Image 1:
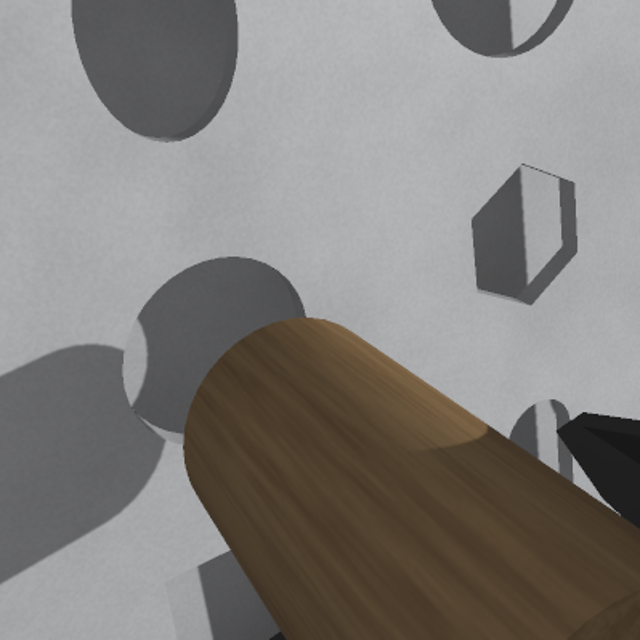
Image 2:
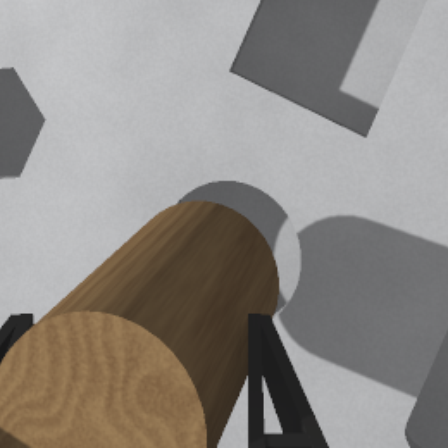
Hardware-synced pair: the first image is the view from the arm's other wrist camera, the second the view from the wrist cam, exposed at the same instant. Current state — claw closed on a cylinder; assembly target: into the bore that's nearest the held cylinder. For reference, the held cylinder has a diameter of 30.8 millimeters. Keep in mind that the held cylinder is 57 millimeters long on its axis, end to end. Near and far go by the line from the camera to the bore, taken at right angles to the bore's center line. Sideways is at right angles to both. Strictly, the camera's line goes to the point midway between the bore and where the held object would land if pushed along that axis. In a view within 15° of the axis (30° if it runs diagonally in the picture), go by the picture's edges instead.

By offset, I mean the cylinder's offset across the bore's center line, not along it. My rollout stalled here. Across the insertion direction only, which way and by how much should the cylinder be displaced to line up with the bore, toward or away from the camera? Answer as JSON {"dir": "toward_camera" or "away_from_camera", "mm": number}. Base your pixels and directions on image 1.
{"dir": "toward_camera", "mm": 1.1}
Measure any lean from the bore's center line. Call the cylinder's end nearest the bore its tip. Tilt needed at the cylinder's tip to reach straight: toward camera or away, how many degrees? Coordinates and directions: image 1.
Toward, 3°
